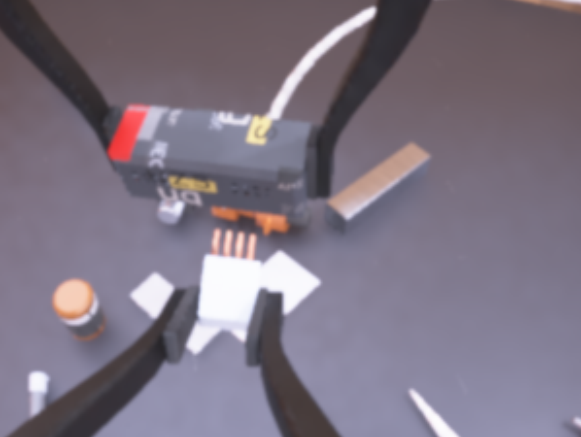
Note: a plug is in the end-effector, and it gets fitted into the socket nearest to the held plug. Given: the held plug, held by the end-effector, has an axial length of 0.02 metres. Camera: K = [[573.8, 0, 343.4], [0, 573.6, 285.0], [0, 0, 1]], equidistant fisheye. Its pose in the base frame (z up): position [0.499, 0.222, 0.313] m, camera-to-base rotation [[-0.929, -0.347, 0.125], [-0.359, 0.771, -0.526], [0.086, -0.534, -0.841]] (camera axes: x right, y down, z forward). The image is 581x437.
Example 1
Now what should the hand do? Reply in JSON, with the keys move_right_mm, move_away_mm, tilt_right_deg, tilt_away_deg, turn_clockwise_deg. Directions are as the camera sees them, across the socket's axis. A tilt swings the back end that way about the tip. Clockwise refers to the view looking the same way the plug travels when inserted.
{"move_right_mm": 0.9, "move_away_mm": -1.2, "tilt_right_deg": -8, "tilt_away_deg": 4, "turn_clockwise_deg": -14}
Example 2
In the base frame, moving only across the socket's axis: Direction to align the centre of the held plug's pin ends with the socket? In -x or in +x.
-x
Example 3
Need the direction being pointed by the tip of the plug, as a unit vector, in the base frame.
[0.37, -0.92, 0.11]
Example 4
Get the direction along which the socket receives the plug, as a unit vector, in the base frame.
[0.23, -0.96, 0.14]
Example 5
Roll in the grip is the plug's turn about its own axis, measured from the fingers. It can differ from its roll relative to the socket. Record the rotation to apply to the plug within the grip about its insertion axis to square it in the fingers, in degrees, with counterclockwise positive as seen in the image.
+13.9°
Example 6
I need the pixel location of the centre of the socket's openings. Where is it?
[251, 190]
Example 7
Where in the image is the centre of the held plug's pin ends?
[234, 236]
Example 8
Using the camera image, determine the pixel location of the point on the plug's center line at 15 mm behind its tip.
[228, 299]
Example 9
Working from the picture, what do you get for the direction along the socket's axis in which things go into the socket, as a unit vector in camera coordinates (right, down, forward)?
[0.15, -0.90, 0.42]
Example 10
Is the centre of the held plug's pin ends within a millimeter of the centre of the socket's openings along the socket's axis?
no
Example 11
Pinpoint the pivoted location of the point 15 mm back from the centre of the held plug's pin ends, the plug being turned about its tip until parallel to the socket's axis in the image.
[218, 299]
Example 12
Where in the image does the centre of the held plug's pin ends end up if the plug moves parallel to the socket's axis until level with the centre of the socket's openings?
[246, 192]
